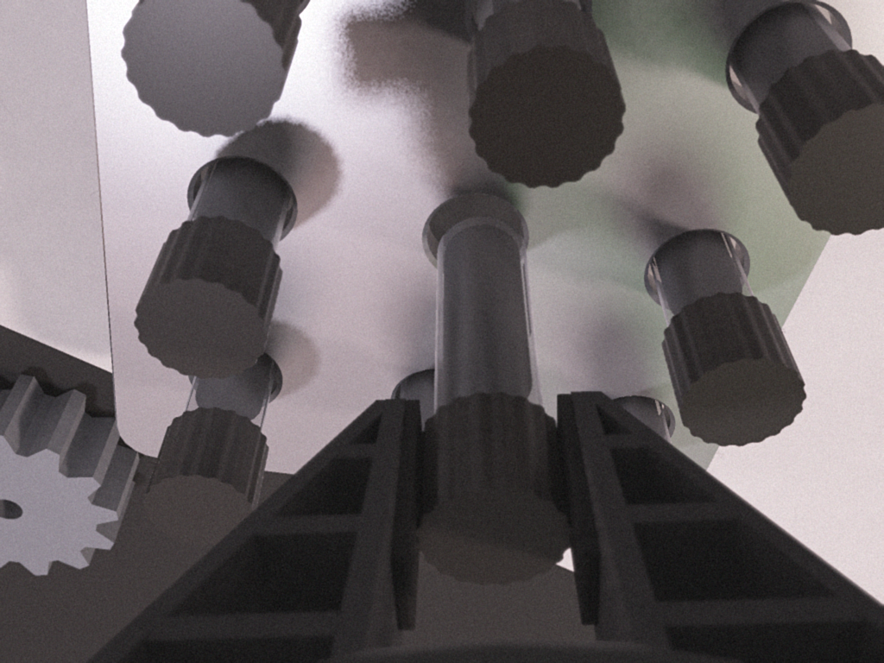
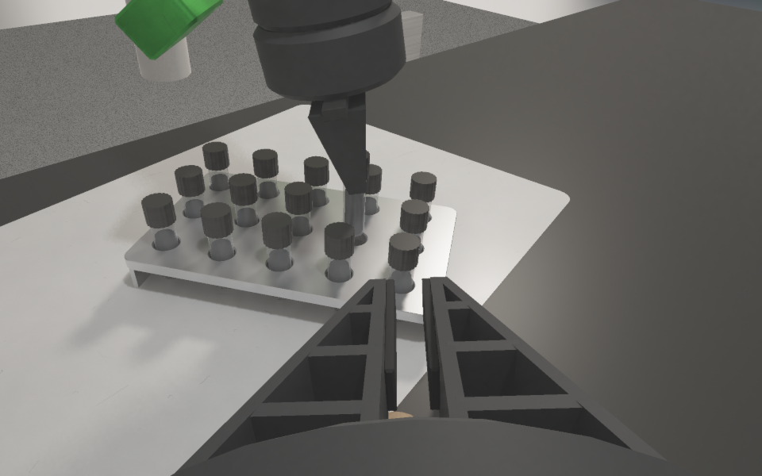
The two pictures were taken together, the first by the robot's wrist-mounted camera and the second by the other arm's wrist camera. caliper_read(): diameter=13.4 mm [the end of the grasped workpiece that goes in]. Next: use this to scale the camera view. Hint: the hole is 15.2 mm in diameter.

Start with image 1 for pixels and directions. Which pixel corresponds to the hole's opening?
[475, 239]

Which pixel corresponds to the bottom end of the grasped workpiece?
[481, 250]

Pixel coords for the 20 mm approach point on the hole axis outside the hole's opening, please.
[478, 320]

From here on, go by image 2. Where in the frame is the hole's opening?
[354, 238]

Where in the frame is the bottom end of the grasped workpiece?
[353, 231]

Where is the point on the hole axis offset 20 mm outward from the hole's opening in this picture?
[355, 211]

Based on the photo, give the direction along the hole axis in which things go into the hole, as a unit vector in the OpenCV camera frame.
[-0.05, 0.81, 0.58]

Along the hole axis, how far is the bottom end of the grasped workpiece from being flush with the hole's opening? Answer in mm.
4.4 mm

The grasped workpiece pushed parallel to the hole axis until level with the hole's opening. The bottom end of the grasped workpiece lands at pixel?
[353, 237]

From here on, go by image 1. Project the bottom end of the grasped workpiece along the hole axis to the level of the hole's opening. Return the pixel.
[480, 234]

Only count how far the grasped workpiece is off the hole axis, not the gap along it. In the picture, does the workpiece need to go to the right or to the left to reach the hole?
It needs to go to the left.

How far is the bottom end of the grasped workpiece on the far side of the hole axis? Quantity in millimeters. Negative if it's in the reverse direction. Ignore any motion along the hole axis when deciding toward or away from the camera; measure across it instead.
-0.9

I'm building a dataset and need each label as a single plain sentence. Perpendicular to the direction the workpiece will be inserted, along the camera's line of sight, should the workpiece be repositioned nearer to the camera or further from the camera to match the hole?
It should be repositioned further from the camera.

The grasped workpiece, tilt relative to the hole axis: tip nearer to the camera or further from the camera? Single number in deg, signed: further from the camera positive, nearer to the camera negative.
0.0

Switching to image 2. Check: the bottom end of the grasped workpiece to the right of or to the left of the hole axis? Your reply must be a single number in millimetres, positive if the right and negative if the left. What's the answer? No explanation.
-0.9

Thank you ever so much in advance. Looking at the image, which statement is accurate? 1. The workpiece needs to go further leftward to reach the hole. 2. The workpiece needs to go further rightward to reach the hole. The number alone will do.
2
